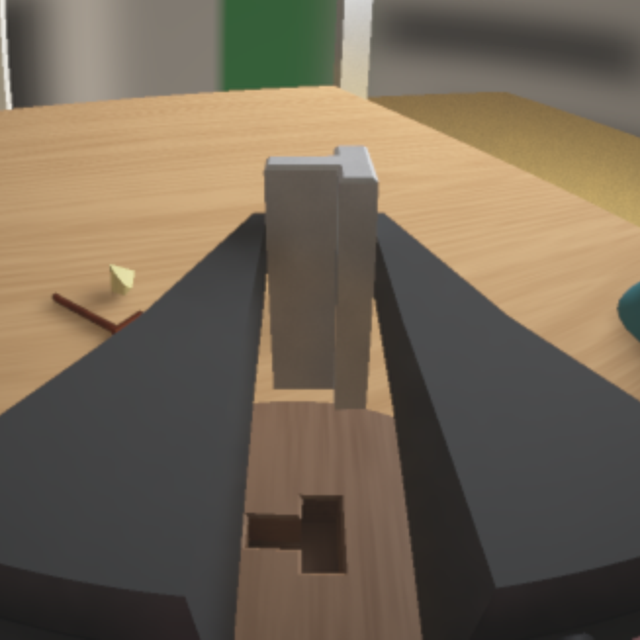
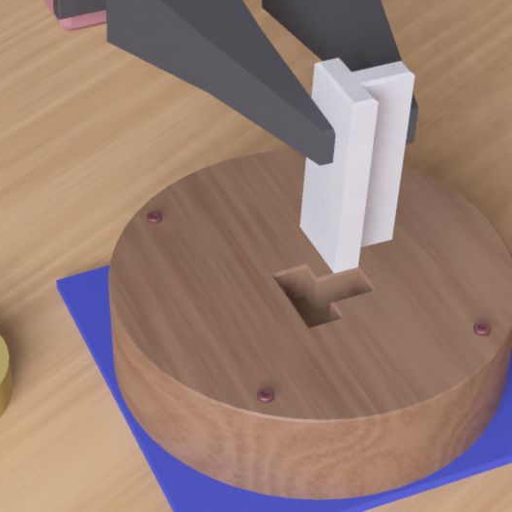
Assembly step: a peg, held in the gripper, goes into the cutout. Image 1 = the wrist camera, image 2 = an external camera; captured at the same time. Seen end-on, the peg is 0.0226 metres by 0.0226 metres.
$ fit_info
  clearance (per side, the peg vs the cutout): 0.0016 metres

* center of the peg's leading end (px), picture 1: (318, 382)
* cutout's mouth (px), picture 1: (293, 532)
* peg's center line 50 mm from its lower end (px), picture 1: (318, 204)
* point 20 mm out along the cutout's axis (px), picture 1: (295, 490)
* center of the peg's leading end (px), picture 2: (351, 243)
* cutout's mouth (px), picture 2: (329, 288)
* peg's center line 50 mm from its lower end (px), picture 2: (367, 104)
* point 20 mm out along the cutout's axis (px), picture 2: (331, 242)
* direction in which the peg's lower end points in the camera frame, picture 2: [0.03, 0.76, 0.65]
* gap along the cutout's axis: 38 mm
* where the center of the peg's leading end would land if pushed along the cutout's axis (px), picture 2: (345, 336)
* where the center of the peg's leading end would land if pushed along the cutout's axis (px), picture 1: (312, 475)
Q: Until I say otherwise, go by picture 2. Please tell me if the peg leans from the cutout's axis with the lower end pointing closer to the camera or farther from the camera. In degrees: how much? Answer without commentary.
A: closer, 1°
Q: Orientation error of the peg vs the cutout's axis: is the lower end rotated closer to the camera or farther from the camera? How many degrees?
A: closer, 1°
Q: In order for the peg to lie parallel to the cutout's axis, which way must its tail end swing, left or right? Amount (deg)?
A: left, 2°
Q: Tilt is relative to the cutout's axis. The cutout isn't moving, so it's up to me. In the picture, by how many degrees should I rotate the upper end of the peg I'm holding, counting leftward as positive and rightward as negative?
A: 2°
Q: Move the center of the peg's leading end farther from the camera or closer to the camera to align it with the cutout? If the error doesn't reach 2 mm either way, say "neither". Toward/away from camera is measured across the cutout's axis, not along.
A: farther
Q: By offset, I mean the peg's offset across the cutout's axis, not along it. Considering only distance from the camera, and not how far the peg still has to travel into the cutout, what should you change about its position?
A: Move it farther from the camera
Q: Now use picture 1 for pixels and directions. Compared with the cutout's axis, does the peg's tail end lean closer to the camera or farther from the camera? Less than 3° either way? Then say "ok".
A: ok
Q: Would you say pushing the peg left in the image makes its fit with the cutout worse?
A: No
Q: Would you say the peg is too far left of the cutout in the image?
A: No
